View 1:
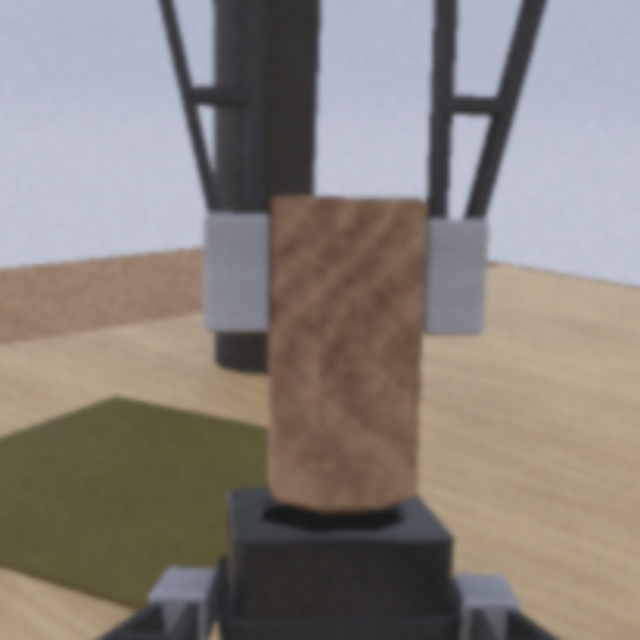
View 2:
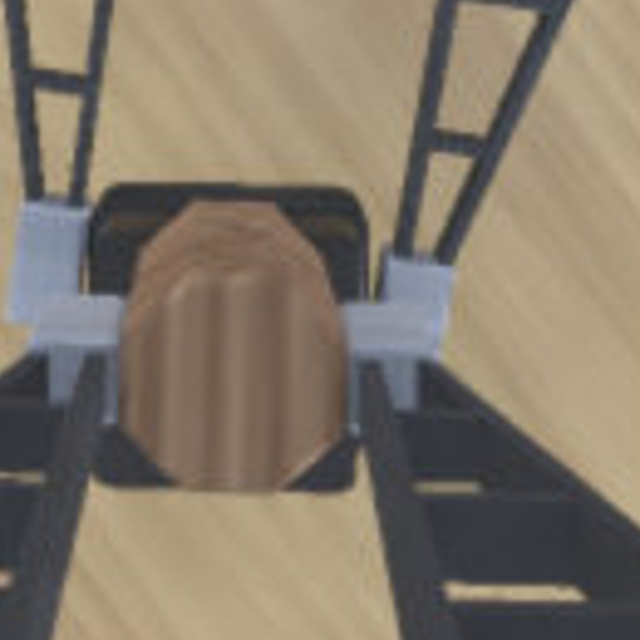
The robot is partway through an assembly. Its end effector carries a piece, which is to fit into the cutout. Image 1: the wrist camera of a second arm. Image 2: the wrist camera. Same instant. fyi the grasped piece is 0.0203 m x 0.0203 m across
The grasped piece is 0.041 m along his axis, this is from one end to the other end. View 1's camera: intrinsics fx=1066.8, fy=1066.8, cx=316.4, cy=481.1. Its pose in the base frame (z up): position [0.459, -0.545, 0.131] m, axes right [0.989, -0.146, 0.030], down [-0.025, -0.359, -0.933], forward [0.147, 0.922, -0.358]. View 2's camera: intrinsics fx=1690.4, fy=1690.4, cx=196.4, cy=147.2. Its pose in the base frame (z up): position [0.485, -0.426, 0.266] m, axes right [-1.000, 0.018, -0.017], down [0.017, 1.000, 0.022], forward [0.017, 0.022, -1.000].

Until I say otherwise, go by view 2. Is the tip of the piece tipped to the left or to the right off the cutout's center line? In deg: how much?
left, 1 degree
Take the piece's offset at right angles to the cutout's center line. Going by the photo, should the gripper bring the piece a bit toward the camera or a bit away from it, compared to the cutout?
A bit away from the camera, 10.5 mm.
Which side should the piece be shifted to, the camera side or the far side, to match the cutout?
The far side, 10.5 mm.
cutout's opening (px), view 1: (332,511)
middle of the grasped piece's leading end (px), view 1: (341,492)
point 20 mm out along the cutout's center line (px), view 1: (336,382)
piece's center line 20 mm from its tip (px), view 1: (343,353)
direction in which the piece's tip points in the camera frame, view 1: [-0.01, 0.97, 0.25]
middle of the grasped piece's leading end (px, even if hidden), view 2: (229,288)
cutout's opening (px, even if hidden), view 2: (226,363)
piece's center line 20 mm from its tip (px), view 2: (231,331)
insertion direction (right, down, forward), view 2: [0.03, -0.16, 0.99]
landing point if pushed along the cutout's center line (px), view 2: (229,277)
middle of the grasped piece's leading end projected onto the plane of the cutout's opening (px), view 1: (340,529)
